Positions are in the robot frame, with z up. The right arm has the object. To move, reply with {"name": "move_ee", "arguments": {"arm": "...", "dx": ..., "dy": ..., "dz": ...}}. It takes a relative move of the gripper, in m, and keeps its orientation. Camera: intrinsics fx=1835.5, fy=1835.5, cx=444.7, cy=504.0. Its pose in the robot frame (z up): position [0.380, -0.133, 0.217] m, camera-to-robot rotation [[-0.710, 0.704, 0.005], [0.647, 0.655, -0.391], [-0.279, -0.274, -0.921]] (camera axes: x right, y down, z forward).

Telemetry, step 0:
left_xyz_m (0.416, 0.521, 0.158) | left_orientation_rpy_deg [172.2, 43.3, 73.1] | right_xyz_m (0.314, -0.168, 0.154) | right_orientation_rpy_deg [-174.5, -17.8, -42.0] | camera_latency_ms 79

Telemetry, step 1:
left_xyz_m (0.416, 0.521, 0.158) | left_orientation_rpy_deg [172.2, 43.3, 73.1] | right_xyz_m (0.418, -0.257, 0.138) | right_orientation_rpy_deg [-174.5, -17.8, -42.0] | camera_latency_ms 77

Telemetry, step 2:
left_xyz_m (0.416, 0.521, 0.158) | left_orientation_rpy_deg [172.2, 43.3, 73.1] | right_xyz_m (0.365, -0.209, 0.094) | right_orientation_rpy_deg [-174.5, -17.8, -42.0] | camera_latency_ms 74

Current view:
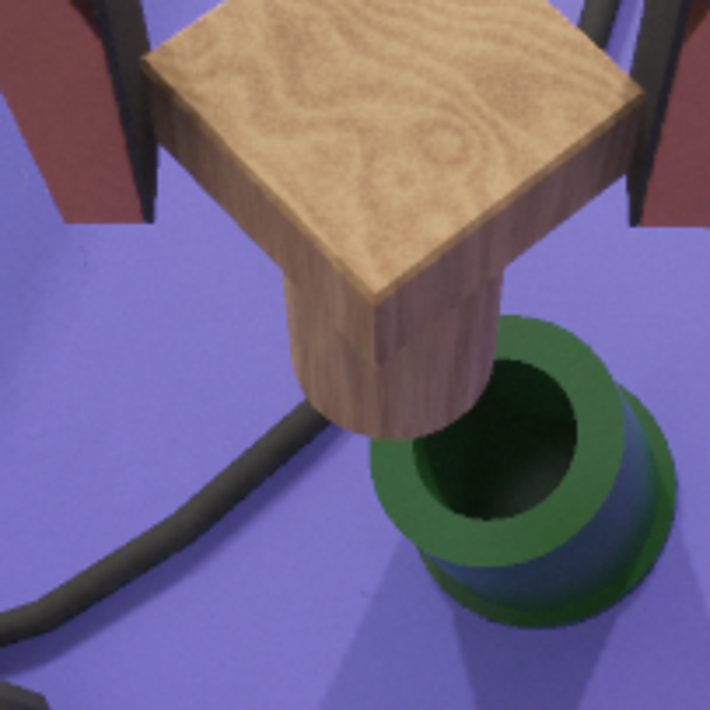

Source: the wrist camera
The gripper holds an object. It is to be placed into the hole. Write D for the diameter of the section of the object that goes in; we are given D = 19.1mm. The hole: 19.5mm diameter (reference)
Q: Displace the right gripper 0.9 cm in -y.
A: {"name": "move_ee", "arguments": {"arm": "right", "dx": 0.000, "dy": -0.009, "dz": 0.000}}

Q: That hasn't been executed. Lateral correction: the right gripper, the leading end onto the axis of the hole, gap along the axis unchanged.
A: {"name": "move_ee", "arguments": {"arm": "right", "dx": -0.003, "dy": -0.003, "dz": 0.000}}
